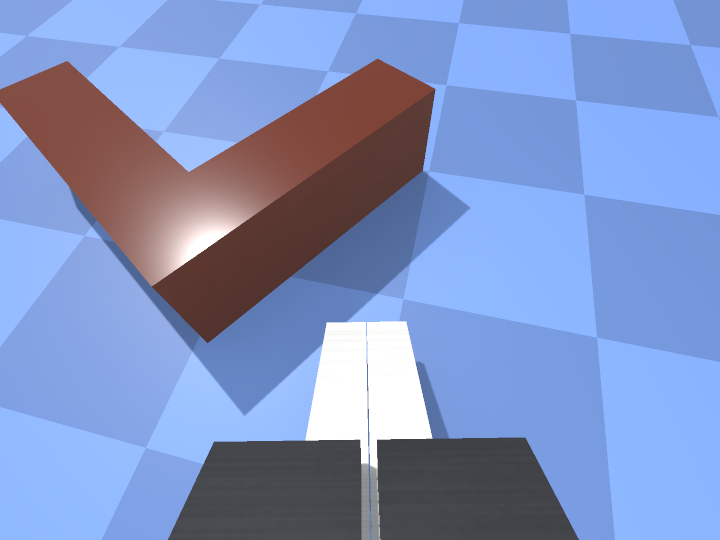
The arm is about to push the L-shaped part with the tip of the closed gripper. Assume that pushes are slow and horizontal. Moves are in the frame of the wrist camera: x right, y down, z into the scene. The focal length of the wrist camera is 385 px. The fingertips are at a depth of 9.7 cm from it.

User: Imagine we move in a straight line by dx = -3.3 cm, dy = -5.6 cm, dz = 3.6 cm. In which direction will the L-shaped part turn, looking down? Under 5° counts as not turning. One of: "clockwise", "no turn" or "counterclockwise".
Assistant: counterclockwise

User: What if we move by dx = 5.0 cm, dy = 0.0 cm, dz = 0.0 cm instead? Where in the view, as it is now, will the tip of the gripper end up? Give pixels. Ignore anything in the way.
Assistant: [566, 340]
